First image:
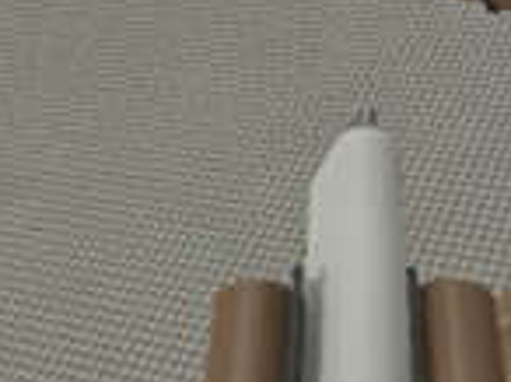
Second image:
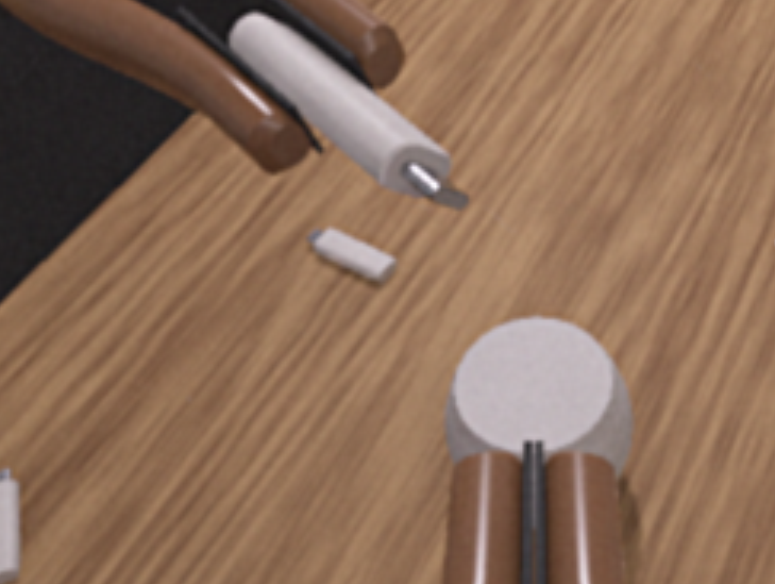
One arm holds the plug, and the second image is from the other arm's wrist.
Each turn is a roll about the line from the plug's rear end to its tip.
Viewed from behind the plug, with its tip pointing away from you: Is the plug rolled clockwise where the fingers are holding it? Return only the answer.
yes
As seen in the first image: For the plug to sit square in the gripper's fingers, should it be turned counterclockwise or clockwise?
counterclockwise
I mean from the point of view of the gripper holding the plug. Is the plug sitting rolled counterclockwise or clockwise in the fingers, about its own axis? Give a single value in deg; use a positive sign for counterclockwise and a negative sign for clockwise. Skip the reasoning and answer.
-26
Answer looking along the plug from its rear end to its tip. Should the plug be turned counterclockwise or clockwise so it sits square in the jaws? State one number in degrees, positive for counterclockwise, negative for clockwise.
26
